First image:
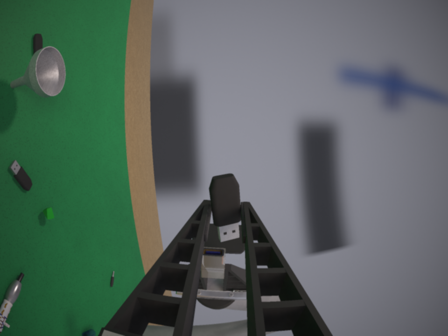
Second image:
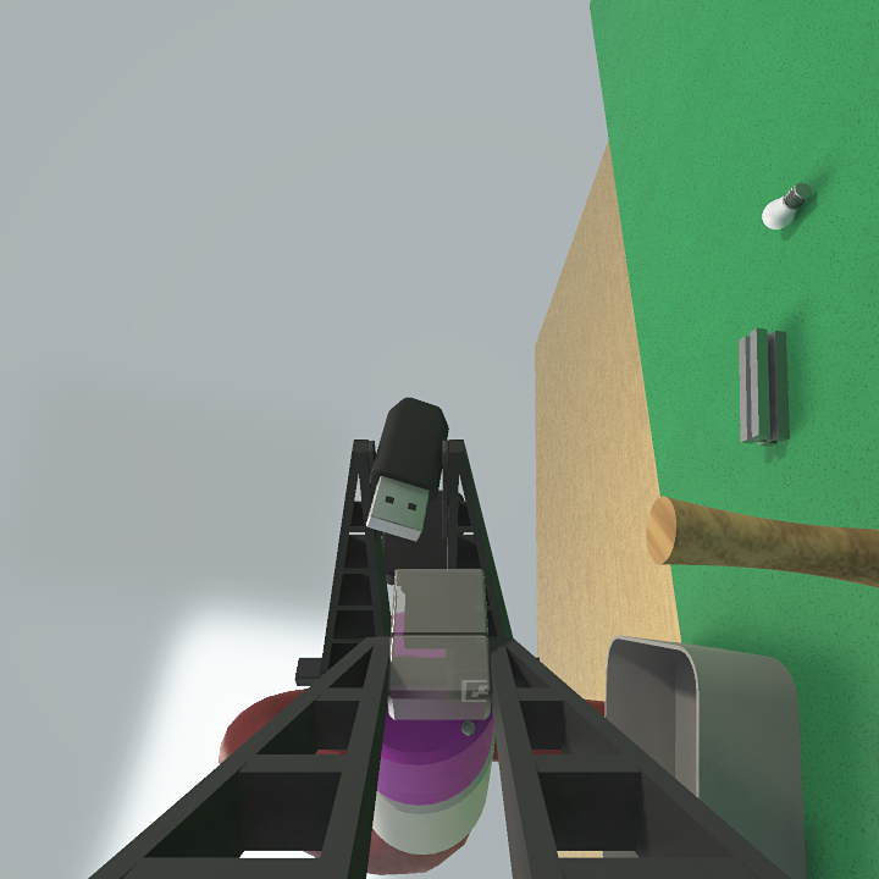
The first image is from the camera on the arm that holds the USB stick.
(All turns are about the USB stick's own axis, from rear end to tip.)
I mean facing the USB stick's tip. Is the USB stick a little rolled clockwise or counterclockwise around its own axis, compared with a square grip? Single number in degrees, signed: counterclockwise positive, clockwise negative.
-18

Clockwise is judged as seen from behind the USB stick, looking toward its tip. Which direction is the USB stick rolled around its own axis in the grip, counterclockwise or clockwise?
Counterclockwise

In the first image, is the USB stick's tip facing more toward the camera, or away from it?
Away

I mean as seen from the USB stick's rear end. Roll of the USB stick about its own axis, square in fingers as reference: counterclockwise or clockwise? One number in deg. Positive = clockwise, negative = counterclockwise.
-18
